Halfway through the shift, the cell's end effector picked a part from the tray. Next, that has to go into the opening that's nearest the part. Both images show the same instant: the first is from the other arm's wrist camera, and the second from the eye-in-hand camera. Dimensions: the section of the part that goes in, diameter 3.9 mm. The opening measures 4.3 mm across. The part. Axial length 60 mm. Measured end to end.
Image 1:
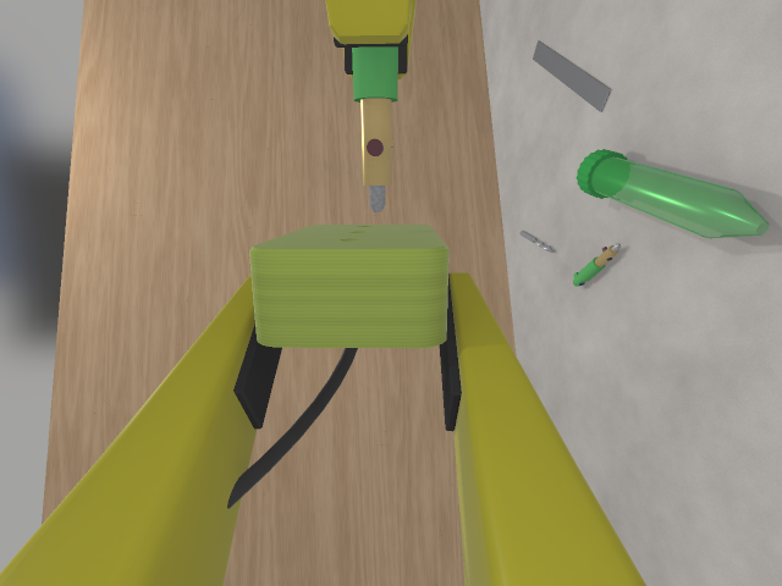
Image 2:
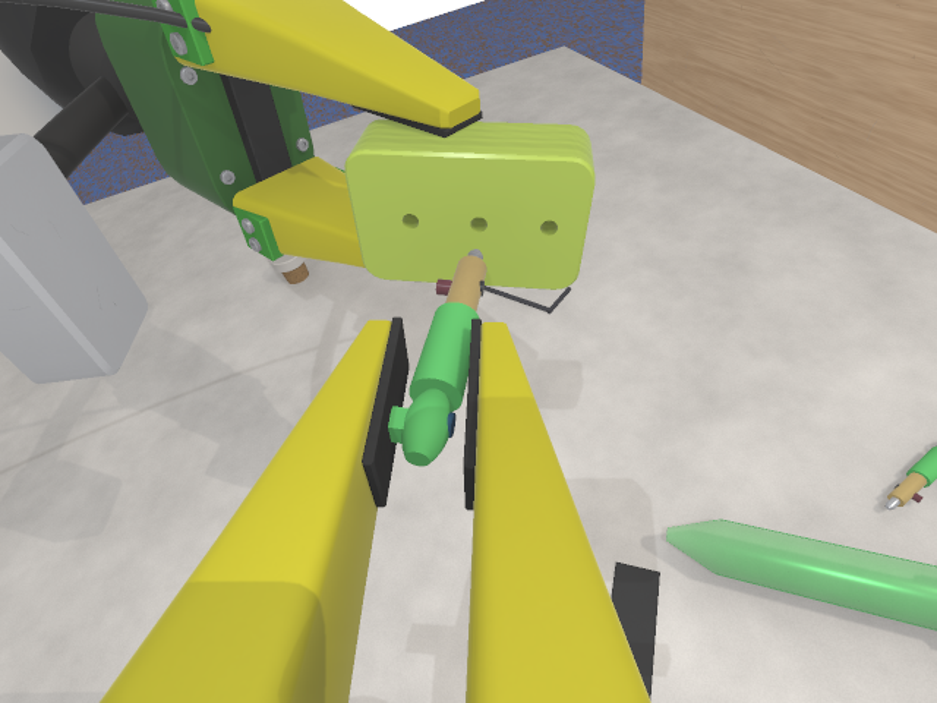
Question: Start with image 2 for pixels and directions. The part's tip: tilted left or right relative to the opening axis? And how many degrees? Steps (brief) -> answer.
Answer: Tip at (476, 252)
50 mm back along its center line: (431, 411)
If it were straight, that would be at (448, 412)
The difference has a component of 17.2 px left
At about 5.48 px/mm, that's 17.2 / 5.48 = 3.1 mm
Its rear end leans asin(3.1 / 50) = 4° that way, so its tip points right
=> right, 4 degrees

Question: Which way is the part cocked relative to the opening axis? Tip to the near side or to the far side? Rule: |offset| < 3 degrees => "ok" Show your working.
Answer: Tip at (476, 252)
50 mm back along its center line: (431, 411)
If it were straight, that would be at (448, 412)
The difference has a component of 1.9 px to the far side
At about 3.26 px/mm, that's 1.9 / 3.26 = 0.6 mm
Its rear end leans asin(0.6 / 50) = 1° that way, so its tip points to the near side
=> ok

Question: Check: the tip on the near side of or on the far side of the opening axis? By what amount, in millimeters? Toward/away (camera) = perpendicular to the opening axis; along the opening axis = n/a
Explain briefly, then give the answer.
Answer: Image 2: tip at (476, 252), opening at (478, 224)
Image 1: tip at (377, 211), opening at (358, 232)
Let g be the gap along the axis, d the offset away from image 2's camera, and s the offset to the right in image 2
s ≈ 0.6 mm
In image 2 it looks 6.7 mm out along the axis: 0.54 g + 0.84 d = 6.7
In image 1 it looks 4.9 mm out along the axis: 1.0 g - 0.02 d + 0.09 s = 4.9
Solving: g = 4.9 mm, d = 4.8 mm
=> far side, 4.8 mm
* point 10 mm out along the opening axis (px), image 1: (357, 191)
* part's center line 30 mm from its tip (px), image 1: (375, 77)
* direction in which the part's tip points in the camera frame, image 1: [0.01, 0.95, 0.30]
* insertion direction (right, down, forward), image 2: [0.11, -0.72, 0.68]
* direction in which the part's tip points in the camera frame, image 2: [0.18, -0.71, 0.68]
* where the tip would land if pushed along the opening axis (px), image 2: (478, 241)
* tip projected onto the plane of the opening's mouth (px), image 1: (377, 232)
